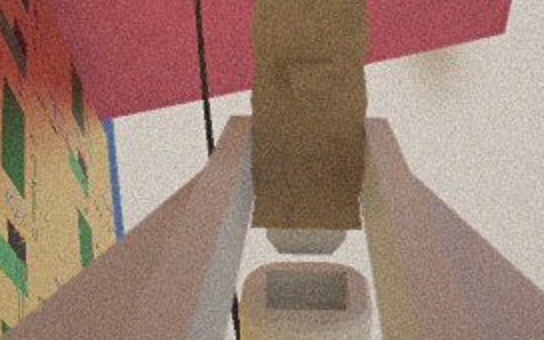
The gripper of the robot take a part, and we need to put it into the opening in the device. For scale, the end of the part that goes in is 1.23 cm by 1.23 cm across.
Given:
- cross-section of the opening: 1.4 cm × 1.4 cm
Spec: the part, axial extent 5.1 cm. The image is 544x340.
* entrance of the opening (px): [306, 289]
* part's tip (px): [306, 244]
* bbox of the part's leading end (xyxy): [279, 233, 331, 255]
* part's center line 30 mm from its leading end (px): [309, 62]
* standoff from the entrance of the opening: 9 mm
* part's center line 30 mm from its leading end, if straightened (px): [309, 63]
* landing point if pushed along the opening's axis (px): [304, 289]
